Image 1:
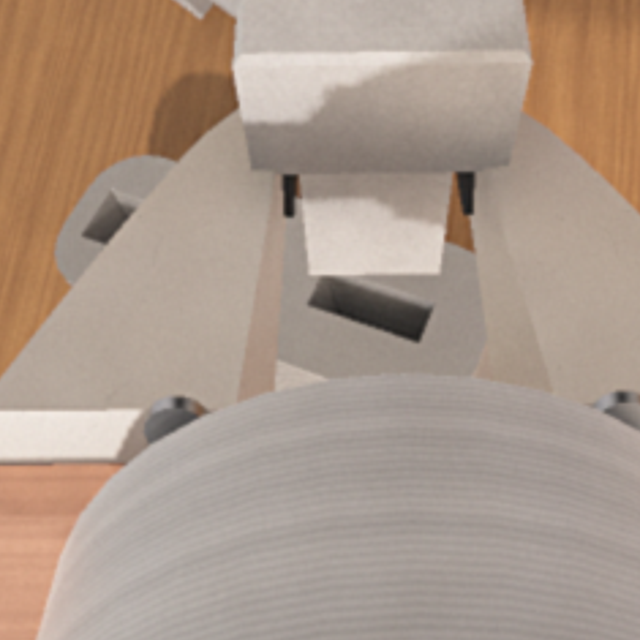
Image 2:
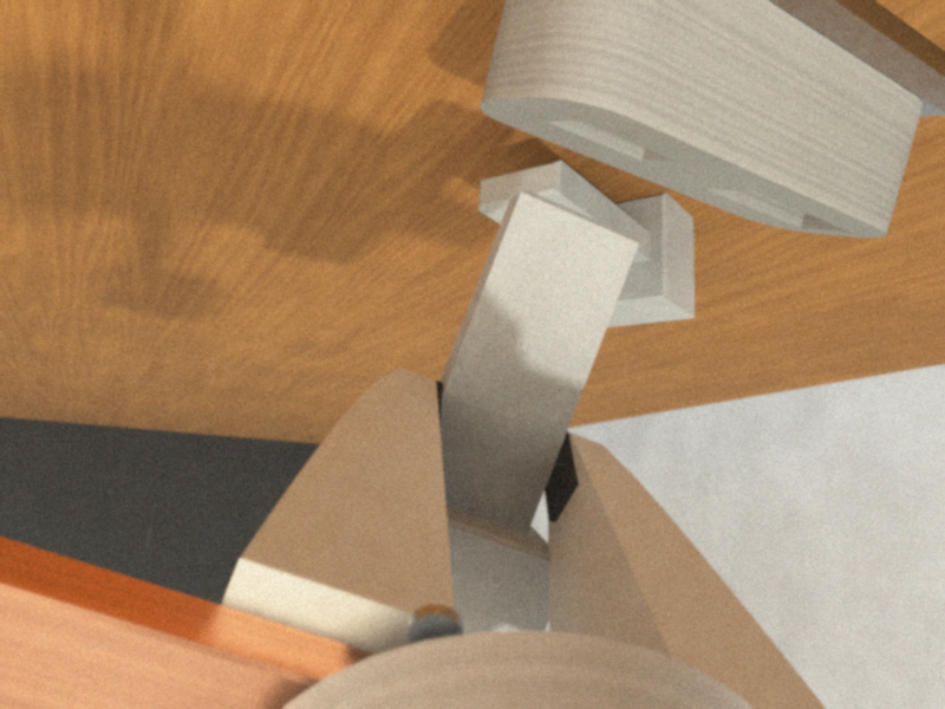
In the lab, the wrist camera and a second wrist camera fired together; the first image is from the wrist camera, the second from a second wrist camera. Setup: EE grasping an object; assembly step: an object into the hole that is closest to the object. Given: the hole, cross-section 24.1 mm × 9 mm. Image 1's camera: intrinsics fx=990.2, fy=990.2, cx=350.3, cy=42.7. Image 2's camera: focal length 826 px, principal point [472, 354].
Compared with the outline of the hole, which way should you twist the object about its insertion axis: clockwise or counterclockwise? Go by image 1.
Twist it clockwise.

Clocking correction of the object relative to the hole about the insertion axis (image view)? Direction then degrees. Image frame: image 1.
CW 24 deg

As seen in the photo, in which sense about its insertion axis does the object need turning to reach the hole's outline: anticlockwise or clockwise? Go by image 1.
clockwise

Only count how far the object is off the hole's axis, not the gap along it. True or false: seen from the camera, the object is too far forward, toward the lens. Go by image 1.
False

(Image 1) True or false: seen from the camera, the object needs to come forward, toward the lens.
True

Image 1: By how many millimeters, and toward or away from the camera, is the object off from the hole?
1.8 mm away from the camera.

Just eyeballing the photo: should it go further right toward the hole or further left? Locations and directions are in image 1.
It should go further left.

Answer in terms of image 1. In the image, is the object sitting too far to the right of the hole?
Yes

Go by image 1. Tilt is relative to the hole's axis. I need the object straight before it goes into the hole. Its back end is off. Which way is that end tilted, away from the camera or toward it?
Toward the camera.

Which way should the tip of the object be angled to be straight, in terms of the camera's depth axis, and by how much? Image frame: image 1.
Toward the camera, 6°

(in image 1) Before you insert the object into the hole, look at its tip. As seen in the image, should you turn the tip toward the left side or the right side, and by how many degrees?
The right side, 7 degrees
